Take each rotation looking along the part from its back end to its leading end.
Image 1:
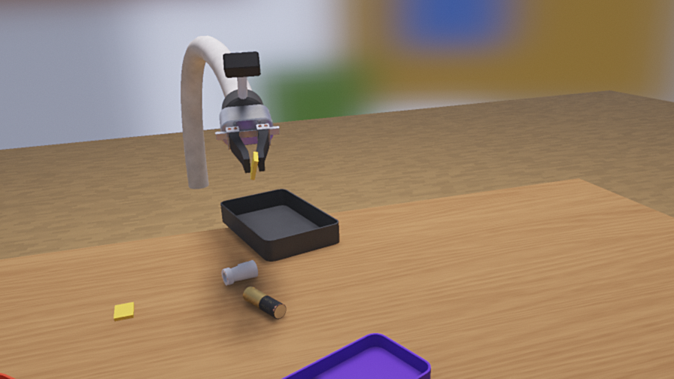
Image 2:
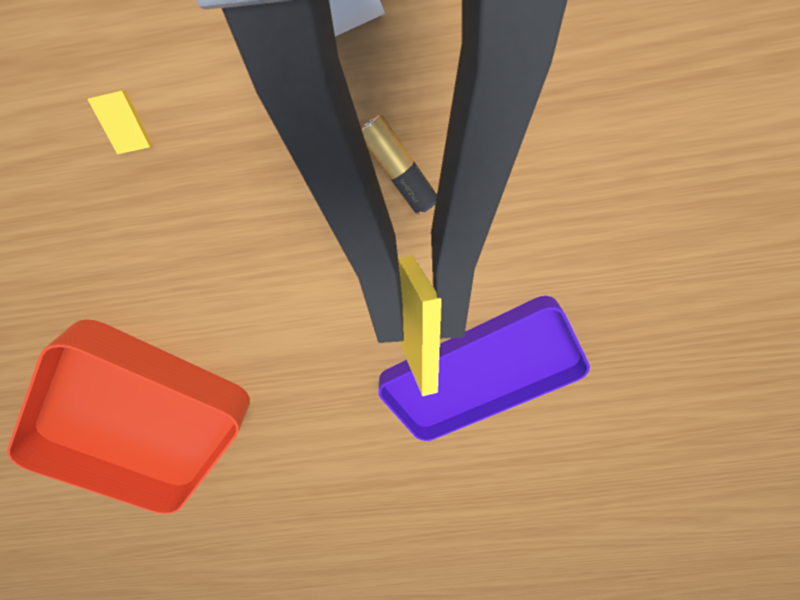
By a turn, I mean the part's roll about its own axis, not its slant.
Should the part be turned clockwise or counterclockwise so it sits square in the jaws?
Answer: clockwise
